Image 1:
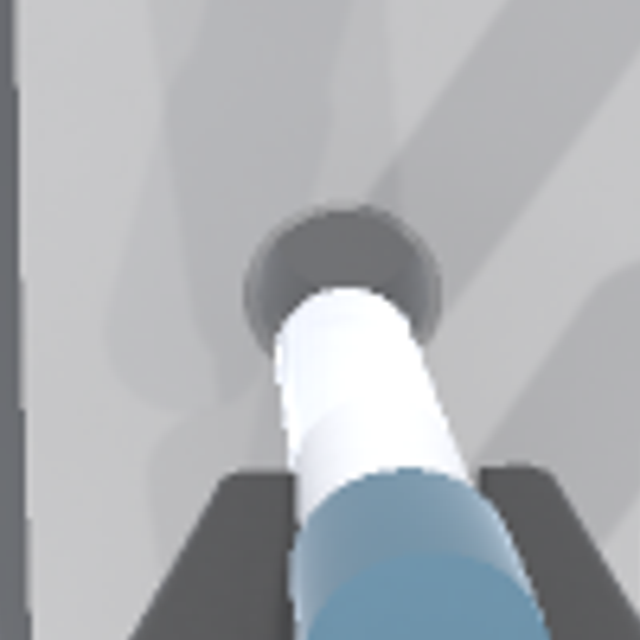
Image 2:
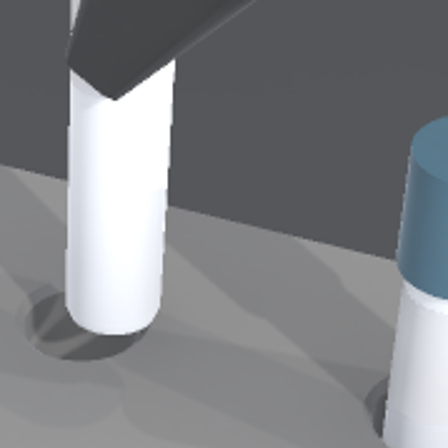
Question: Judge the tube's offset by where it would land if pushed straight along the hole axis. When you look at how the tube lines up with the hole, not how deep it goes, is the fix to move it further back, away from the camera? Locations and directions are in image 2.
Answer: Yes
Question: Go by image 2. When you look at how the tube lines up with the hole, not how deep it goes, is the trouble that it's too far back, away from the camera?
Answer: No
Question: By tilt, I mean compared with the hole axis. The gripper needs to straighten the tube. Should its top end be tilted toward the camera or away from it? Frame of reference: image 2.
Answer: toward
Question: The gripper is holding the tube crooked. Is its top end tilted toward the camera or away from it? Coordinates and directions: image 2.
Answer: away
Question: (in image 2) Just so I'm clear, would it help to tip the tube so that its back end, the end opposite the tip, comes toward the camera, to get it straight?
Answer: Yes
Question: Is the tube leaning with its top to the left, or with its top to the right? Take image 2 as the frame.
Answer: Top to the right
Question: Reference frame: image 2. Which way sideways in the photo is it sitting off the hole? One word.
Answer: right
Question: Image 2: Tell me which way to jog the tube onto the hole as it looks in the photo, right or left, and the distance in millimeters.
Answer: Left, 2.7 millimeters
